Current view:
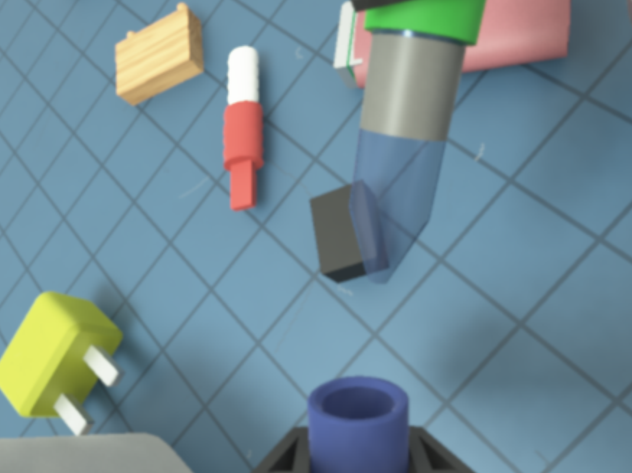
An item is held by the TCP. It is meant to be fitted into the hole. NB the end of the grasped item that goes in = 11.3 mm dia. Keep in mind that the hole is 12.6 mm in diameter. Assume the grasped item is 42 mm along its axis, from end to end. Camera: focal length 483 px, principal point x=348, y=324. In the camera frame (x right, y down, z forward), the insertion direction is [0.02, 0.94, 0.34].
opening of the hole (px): x=357, y=397
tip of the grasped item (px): x=377, y=280
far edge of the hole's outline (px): x=358, y=380
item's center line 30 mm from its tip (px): x=417, y=49
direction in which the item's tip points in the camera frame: [-0.13, 0.89, 0.45]
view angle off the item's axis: 69°
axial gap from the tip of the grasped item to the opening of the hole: 21.9 mm
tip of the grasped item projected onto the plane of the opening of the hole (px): x=378, y=410

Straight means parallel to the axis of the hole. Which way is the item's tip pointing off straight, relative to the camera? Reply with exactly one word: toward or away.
away

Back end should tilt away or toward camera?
away

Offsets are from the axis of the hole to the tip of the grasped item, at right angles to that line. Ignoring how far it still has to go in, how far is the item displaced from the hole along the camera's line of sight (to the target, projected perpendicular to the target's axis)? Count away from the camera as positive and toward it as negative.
-4.7 mm

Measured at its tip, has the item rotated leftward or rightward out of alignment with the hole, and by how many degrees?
Leftward, 9°

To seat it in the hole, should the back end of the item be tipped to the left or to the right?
left

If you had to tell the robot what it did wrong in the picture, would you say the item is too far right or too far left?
I'd say it's too far right.
